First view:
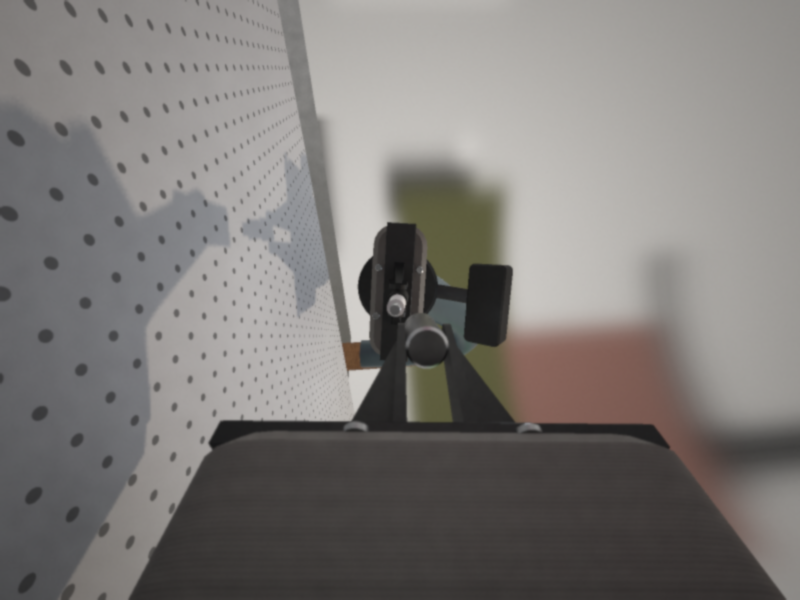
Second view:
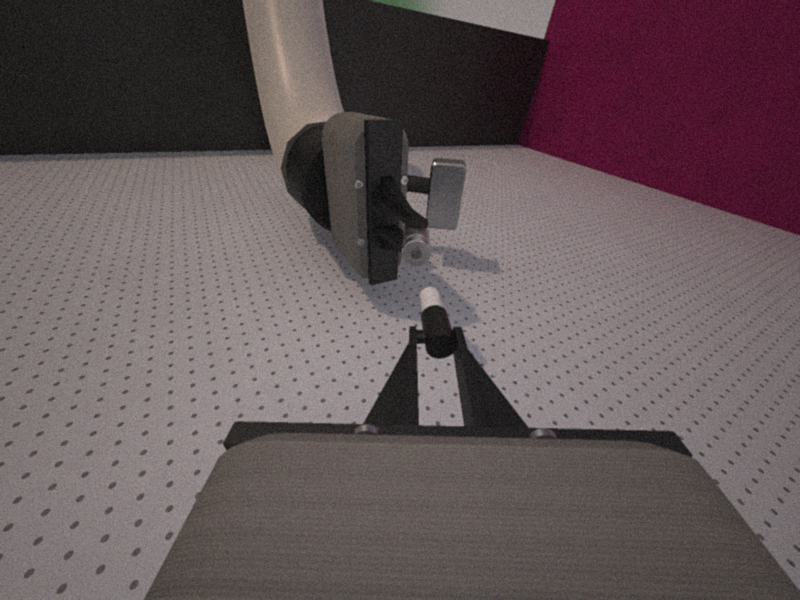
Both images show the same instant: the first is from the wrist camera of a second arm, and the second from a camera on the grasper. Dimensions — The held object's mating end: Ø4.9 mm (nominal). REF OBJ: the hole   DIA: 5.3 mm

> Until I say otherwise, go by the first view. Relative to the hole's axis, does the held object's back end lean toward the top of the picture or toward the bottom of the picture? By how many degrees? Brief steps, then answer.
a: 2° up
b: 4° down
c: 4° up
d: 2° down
Tip at (395, 310)
30 mm back along its center line: (398, 298)
If it were straight, that would be at (395, 302)
The difference has a component of 3.9 px toward the top of the picture
At about 1.83 px/mm, that's 3.9 / 1.83 = 2.1 mm
Its back end leans asin(2.1 / 30) = 4° that way, so its tip points toward the bottom of the picture
Answer: c
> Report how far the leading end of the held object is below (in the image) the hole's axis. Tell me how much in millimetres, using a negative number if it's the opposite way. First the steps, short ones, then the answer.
Tip at (395, 310), hole at (420, 328)
Gap along the axis ≈ 12.8 mm
Pushed straight in, it lands at (394, 314)
Its miss has a component of 14.4 px toward the top of the picture
Scale that way ≈ 2.45 px/mm
Offset = 14.4 / 2.45 = 5.9 mm
Answer: -5.9
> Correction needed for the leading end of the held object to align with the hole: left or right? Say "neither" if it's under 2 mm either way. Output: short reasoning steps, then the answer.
Tip at (395, 310), hole at (420, 328)
Gap along the axis ≈ 12.8 mm
Pushed straight in, it lands at (394, 314)
Its miss has a component of 25.5 px left
Scale that way ≈ 2.48 px/mm
Offset = 25.5 / 2.48 = 10.3 mm
Answer: Right
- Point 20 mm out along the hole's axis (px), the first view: (417, 320)
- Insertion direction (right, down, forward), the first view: [0.01, 0.10, -0.99]
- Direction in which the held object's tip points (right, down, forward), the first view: [-0.05, 0.17, -0.98]
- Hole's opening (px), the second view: (416, 254)
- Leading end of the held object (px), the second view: (428, 289)
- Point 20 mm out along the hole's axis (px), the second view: (416, 276)
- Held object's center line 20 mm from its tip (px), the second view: (434, 316)
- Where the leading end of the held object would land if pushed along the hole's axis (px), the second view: (427, 274)
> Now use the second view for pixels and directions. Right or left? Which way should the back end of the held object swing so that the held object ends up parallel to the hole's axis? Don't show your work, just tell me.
Left
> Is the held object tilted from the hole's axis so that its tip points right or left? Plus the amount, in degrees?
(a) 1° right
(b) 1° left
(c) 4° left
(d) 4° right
c
